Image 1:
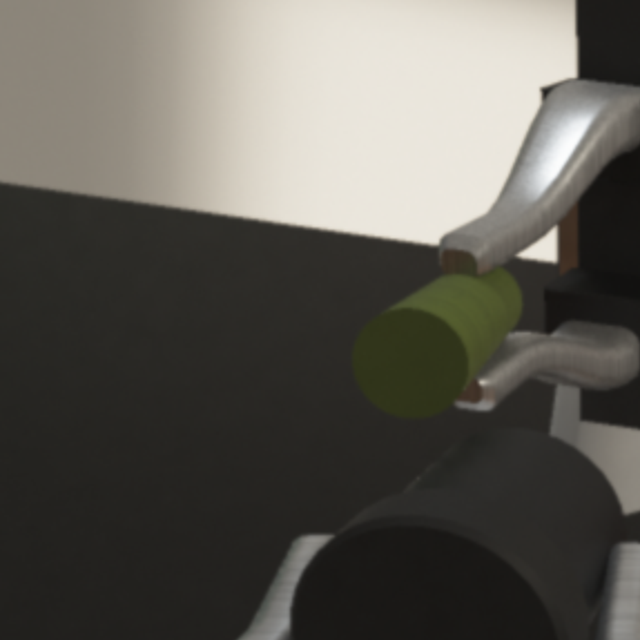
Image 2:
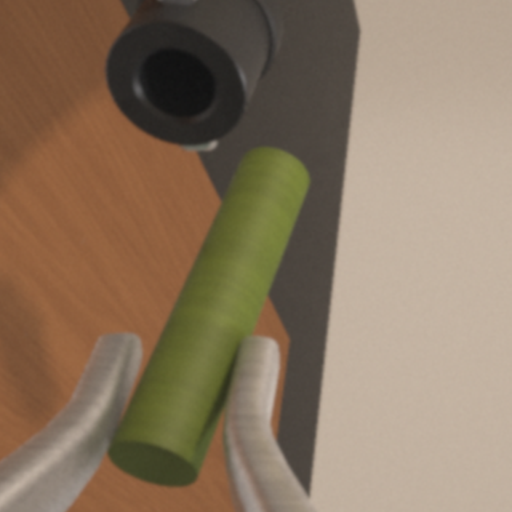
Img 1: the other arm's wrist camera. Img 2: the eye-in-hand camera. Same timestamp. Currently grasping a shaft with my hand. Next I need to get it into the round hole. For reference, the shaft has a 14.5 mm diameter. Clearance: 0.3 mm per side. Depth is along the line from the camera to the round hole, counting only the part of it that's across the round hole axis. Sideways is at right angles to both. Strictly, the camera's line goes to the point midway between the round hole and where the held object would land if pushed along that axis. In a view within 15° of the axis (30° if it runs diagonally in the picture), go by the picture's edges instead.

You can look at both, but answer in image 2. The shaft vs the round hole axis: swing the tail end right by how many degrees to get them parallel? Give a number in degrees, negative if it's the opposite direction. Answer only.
+2

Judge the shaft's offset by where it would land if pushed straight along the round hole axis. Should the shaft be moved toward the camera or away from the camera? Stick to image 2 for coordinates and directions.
toward the camera

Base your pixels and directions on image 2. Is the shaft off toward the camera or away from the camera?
away from the camera

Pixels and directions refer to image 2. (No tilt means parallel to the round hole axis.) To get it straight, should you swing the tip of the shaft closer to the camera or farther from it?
farther

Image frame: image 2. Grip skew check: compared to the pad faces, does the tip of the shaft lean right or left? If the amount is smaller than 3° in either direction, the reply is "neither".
right
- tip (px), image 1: [410, 363]
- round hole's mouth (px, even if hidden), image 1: [523, 526]
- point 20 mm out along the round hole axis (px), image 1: [565, 473]
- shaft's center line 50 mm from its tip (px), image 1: [467, 313]
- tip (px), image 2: [274, 174]
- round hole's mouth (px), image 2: [176, 86]
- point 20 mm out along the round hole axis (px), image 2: [146, 138]
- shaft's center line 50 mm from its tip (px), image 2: [190, 375]
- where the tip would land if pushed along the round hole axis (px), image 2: [278, 163]
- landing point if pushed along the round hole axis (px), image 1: [398, 372]

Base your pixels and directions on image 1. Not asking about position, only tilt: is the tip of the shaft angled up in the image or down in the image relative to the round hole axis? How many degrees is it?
up, 6°

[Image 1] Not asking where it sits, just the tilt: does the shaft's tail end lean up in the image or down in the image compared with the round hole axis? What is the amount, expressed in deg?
down, 6°
